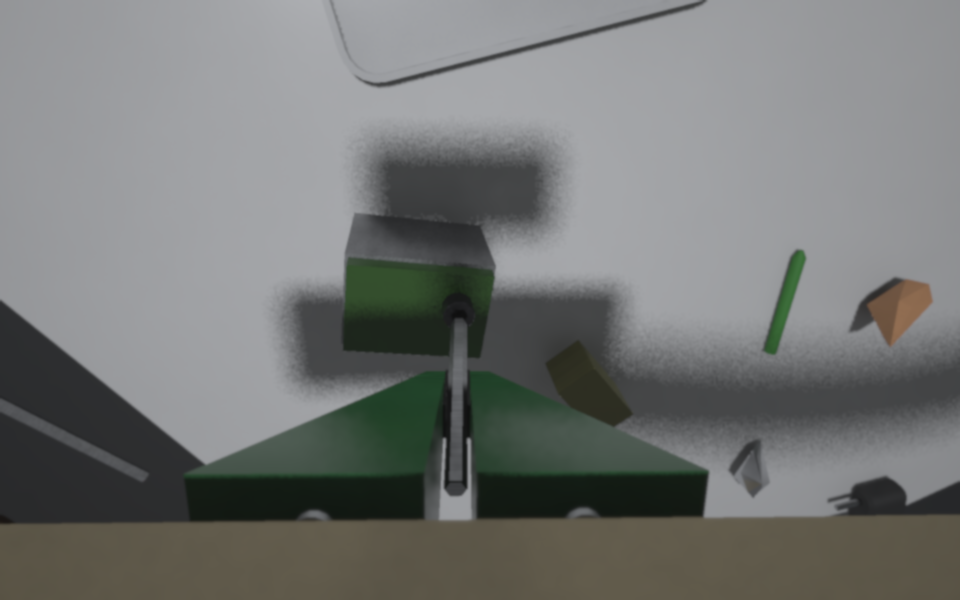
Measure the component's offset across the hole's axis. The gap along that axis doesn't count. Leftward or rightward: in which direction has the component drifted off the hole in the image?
Leftward
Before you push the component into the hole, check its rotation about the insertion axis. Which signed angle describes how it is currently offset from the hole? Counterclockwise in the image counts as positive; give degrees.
+8°
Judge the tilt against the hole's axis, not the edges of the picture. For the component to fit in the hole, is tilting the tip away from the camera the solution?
No
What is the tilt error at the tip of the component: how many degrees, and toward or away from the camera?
2° away from the camera
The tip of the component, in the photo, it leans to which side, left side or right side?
right
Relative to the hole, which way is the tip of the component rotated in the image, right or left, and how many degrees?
Right, 6 degrees
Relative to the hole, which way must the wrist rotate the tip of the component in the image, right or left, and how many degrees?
Left, 6 degrees
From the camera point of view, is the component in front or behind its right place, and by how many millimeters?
Behind, 1.8 mm
